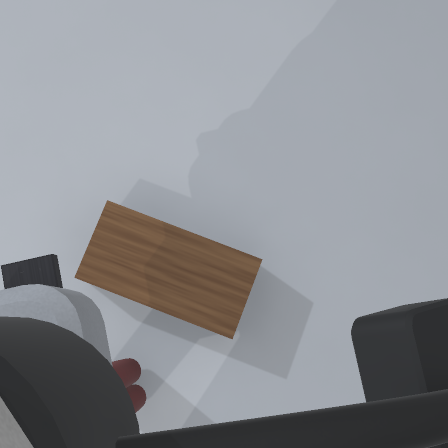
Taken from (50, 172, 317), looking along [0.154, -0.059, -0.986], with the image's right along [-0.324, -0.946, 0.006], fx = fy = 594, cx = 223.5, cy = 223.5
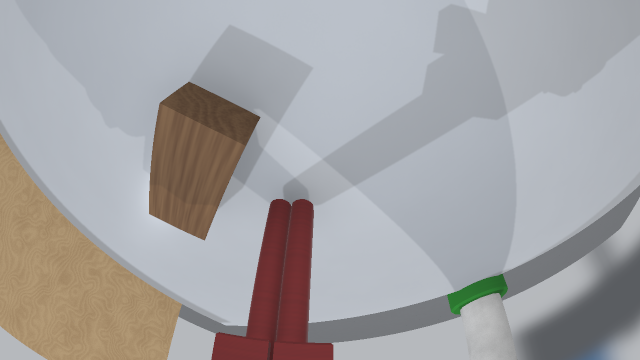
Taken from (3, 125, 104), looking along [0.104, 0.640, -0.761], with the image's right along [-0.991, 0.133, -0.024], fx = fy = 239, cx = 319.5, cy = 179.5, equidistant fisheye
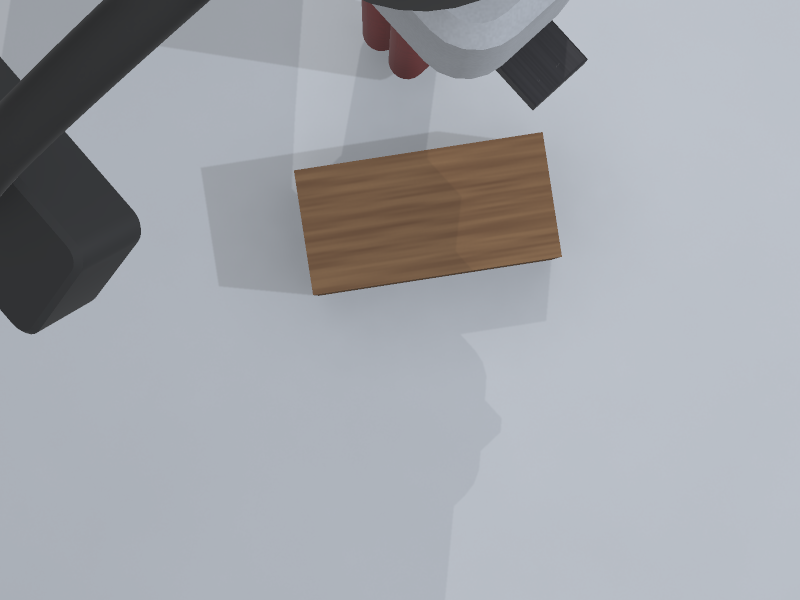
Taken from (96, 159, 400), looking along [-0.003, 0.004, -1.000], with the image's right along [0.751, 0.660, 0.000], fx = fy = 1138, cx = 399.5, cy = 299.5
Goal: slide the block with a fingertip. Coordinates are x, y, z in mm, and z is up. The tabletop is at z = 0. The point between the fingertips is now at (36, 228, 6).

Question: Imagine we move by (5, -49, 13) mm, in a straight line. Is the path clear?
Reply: No

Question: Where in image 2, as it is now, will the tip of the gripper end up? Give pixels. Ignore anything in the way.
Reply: (256, 153)
